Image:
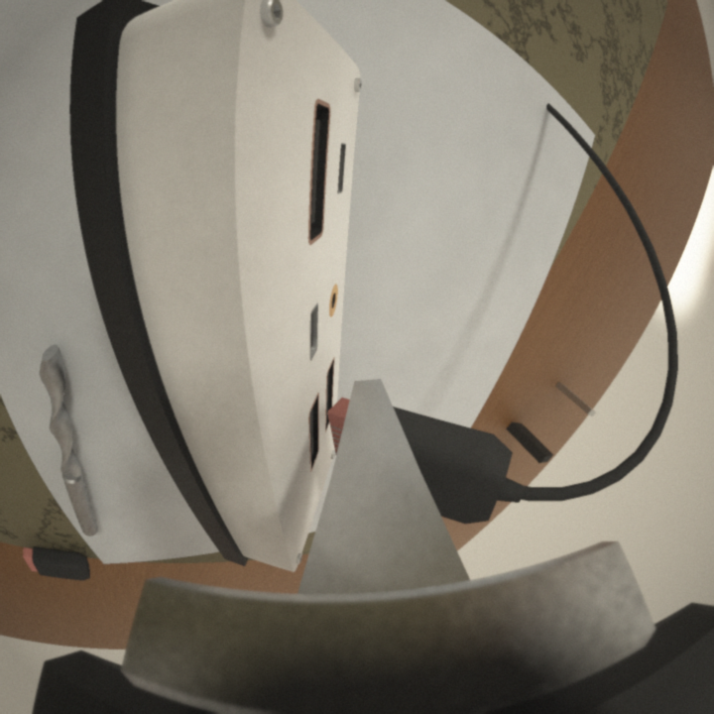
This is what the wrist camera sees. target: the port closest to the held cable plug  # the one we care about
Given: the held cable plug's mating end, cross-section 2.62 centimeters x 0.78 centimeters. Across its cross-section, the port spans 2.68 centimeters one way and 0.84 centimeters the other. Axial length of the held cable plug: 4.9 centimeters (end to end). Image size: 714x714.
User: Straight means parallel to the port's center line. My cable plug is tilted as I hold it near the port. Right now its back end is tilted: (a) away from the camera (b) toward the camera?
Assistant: b
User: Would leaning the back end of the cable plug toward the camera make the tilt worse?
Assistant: Yes
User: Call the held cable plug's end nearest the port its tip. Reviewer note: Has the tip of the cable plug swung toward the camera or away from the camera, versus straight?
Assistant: The tip has swung 20° away from the camera.
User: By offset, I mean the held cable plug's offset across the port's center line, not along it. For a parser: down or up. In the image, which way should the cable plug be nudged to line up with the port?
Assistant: down
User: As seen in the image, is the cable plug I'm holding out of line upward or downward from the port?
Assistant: upward
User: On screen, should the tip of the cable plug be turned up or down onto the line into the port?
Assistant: down
